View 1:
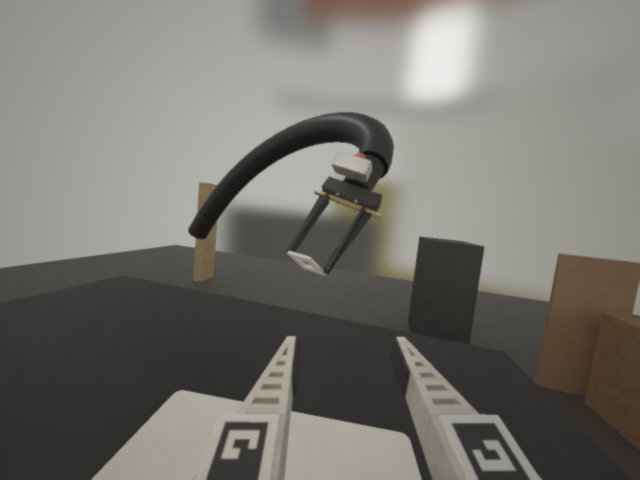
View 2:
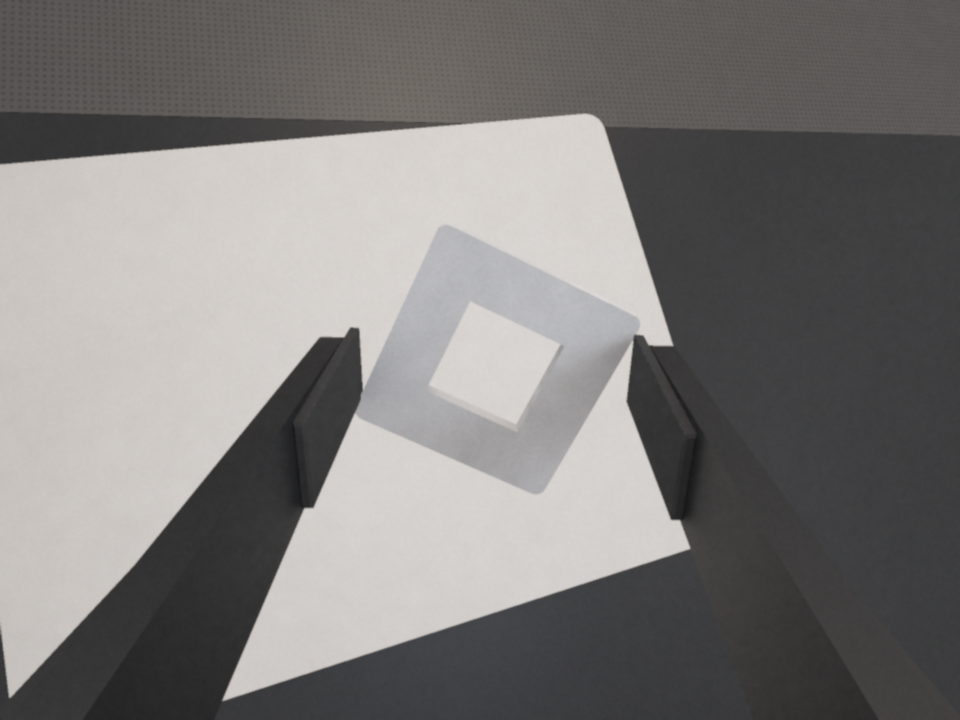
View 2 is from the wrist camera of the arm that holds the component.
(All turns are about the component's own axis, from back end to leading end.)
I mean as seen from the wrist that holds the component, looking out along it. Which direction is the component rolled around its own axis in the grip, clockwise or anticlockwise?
Clockwise

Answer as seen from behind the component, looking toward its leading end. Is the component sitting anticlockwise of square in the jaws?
No

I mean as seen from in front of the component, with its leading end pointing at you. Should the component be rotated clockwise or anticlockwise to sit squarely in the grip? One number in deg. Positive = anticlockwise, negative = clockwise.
-25
